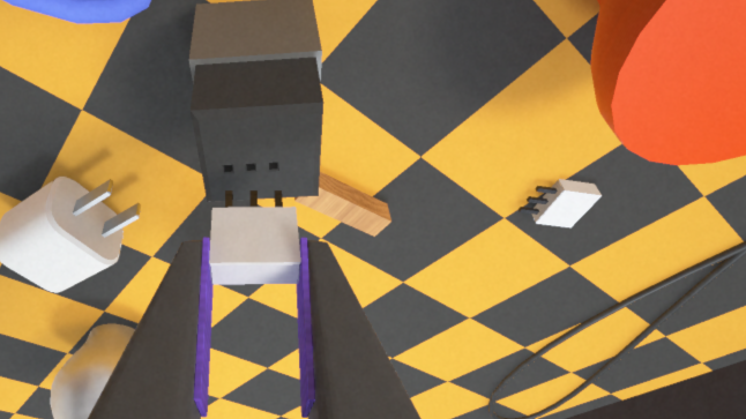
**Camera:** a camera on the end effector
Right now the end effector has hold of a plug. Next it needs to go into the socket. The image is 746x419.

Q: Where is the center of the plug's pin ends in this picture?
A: (253, 193)
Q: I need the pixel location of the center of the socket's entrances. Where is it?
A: (250, 168)
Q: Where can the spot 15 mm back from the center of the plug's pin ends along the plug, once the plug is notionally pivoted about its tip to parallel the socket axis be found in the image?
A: (254, 247)
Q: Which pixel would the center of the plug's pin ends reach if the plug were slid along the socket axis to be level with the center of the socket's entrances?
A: (253, 161)
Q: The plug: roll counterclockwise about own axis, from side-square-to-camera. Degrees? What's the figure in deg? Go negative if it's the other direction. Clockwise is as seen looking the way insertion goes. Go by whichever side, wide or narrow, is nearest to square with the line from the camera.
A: -1
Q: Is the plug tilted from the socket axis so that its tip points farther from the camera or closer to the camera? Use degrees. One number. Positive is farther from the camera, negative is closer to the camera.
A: 1
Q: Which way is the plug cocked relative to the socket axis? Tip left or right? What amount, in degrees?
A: 0 deg
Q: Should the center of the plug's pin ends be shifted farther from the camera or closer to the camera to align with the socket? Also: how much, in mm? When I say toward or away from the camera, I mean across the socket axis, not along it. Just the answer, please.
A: 1.8 mm farther
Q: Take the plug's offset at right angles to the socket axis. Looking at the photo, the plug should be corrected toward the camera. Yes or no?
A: No
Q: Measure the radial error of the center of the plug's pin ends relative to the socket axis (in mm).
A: 1.9
